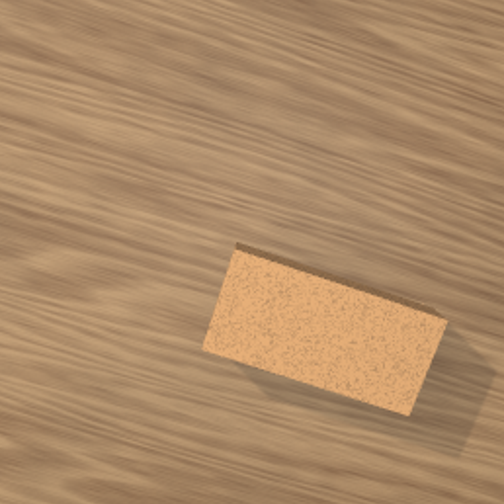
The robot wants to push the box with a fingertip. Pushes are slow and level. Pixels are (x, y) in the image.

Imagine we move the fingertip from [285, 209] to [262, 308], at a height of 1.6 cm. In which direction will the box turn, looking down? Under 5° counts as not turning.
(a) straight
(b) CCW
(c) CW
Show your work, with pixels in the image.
In the image, it goes mostly down.
The center of mass is at [321, 328].
The push's line passes left of the center of mass.
Pushing down, left of the center of mass, turns it counterclockwise.
Answer: b
